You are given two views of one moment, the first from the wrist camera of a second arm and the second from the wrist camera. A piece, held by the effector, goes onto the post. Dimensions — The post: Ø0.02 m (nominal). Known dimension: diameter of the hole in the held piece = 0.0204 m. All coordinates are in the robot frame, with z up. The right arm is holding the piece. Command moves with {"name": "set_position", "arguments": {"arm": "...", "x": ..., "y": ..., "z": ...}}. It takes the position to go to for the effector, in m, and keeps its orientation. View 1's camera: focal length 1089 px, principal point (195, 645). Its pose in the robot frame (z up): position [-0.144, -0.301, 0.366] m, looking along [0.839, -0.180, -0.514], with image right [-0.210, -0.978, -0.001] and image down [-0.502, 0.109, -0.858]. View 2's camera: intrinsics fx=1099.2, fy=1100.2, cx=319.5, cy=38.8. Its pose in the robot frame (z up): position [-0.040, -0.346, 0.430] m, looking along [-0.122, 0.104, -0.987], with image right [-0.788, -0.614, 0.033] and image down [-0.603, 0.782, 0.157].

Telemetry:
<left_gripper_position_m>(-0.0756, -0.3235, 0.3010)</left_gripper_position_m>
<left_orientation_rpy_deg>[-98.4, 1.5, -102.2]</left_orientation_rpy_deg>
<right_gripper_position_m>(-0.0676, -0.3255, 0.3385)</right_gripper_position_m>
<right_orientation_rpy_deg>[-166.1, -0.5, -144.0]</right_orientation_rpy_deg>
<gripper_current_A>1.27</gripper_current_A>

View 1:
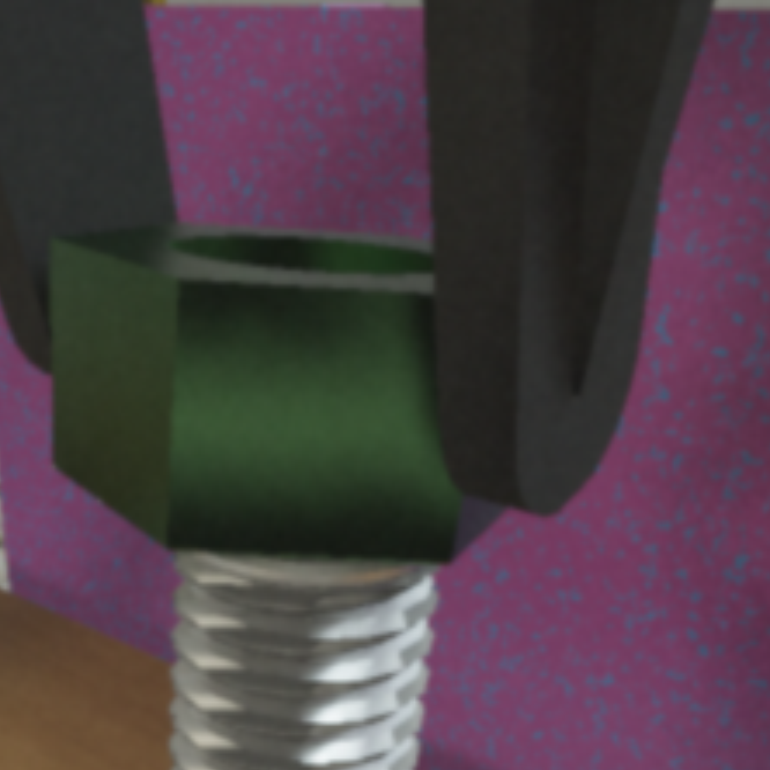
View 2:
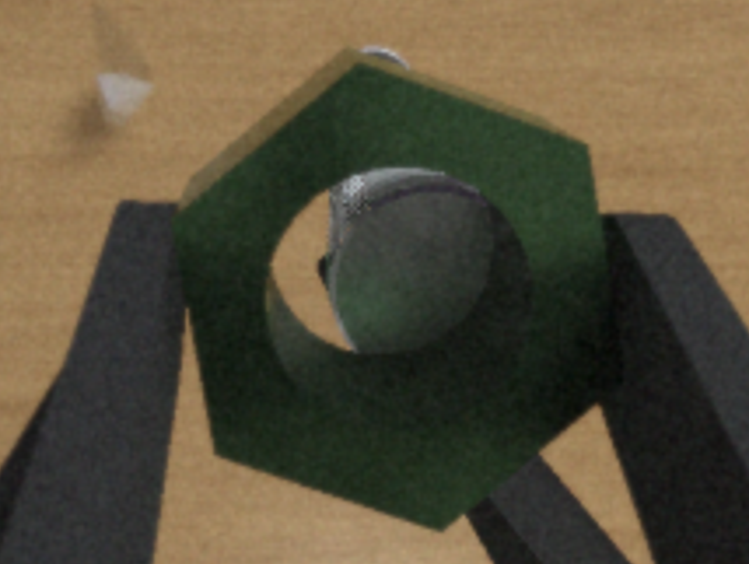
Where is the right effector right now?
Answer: (-0.0676, -0.3255, 0.3385)

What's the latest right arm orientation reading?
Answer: [-166.1, -0.5, -144.0]

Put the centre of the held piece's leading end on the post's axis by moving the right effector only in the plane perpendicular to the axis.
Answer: {"name": "set_position", "arguments": {"arm": "right", "x": -0.0741, "y": -0.3250, "z": 0.3391}}
